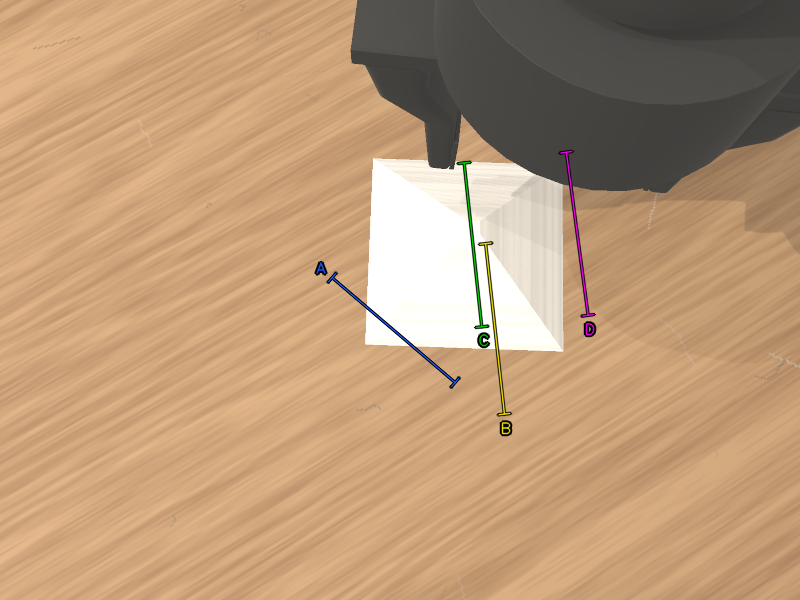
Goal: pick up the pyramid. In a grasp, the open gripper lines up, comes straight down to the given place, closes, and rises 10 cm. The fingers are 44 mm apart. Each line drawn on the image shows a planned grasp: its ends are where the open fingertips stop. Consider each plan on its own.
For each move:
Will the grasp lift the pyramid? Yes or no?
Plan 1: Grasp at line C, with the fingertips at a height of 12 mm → No
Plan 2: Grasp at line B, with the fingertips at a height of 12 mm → No
